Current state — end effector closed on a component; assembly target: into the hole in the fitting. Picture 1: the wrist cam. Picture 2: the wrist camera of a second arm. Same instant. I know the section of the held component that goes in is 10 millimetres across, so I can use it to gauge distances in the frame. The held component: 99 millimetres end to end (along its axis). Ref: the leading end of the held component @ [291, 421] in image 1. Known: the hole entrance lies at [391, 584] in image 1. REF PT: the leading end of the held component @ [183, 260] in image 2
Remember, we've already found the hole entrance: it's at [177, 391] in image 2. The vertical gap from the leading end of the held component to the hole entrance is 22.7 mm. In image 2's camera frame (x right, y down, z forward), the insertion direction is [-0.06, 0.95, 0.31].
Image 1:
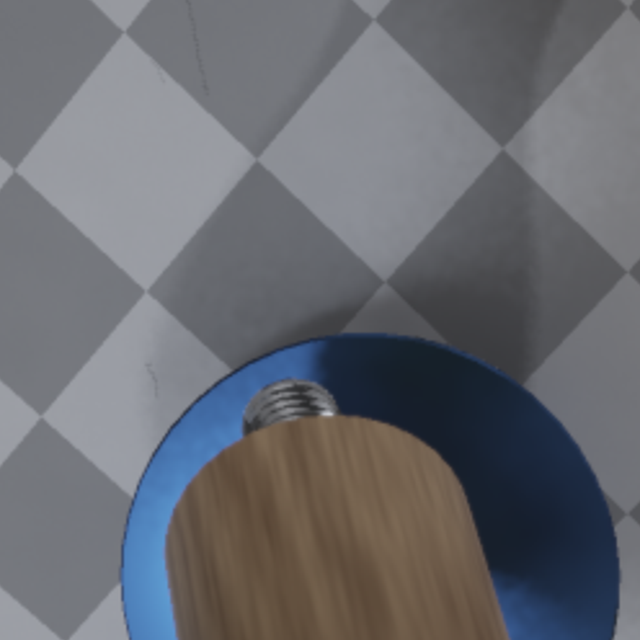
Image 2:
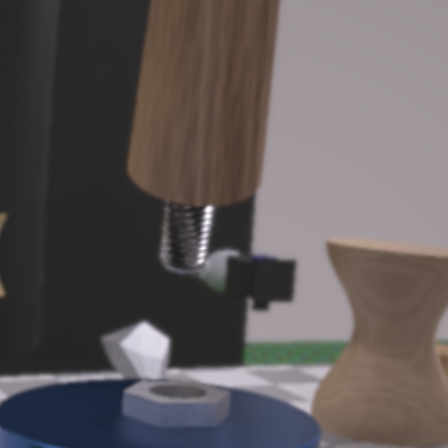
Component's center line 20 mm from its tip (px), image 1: [318, 538]
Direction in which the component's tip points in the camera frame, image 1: [-0.20, -0.63, 0.75]
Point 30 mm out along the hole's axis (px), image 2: [187, 233]
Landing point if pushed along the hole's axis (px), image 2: [177, 367]
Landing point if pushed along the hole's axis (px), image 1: [318, 408]
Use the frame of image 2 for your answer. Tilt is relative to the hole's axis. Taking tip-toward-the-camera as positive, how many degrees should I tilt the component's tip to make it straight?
30 degrees
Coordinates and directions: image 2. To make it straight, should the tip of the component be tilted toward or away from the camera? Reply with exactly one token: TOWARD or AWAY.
TOWARD
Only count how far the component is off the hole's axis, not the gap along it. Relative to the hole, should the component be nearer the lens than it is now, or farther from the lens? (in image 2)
Nearer
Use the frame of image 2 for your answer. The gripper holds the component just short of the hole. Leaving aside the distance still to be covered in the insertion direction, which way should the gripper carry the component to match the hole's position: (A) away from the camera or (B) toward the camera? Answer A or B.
B
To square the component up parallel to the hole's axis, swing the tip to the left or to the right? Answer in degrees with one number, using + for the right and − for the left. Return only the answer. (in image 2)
3
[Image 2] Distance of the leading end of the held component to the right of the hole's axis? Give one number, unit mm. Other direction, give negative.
-0.3
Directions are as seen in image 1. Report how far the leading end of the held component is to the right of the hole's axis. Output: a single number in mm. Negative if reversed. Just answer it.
-8.5
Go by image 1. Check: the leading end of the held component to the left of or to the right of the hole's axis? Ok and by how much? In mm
Left, 8.5 mm
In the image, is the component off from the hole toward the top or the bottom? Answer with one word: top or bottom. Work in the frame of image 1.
top
